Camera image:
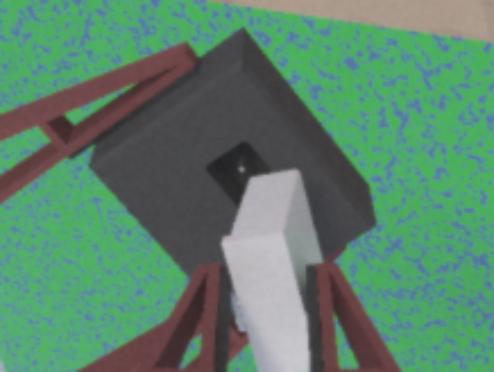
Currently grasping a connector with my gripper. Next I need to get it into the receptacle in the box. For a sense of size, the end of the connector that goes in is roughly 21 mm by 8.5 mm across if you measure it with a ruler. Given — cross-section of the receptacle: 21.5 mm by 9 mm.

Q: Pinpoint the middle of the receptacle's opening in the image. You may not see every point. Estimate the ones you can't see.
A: (262, 198)
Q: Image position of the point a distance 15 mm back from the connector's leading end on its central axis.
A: (279, 273)
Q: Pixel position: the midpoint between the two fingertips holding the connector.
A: (268, 278)
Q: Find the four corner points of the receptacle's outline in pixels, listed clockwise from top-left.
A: (203, 167), (245, 139), (319, 227), (277, 254)
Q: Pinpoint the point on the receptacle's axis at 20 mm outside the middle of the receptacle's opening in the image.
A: (262, 258)
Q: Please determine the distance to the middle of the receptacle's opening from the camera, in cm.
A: 20.0 cm
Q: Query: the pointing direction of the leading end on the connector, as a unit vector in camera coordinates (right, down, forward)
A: [0.13, -0.36, 0.92]
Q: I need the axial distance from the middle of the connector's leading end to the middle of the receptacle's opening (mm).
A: 12 mm
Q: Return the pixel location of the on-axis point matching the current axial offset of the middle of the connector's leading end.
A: (262, 232)
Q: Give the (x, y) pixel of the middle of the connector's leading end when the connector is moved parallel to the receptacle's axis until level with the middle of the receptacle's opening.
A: (287, 196)
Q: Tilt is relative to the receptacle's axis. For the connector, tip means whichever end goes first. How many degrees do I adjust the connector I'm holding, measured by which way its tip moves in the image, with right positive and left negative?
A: -7.1°
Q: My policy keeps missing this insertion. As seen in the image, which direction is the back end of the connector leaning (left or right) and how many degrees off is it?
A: Left, 7.1 degrees
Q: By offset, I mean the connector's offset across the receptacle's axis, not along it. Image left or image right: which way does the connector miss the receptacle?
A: Image right
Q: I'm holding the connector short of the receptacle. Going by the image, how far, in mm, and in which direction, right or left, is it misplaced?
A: 4 mm, right
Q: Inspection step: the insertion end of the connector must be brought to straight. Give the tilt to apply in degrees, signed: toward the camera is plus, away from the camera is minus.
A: 4.8°
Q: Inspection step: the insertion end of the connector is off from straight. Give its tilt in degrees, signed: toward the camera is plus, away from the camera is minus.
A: -4.8°
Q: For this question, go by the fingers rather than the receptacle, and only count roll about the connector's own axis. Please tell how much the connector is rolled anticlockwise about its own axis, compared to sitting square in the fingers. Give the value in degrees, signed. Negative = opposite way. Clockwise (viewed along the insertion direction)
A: 13.8
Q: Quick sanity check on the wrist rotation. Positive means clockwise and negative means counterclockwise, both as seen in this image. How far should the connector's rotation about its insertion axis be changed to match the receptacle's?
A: -22.1°
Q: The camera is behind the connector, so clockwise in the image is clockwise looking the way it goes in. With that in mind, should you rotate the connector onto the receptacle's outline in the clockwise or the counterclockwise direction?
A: Rotate it in the counterclockwise direction.
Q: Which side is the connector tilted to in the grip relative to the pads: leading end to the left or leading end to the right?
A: right
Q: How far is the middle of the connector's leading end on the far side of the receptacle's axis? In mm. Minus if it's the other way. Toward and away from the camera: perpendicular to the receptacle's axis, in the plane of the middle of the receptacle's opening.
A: 0
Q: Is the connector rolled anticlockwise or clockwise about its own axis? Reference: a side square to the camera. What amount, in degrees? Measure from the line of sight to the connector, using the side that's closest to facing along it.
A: anticlockwise, 25.4 deg
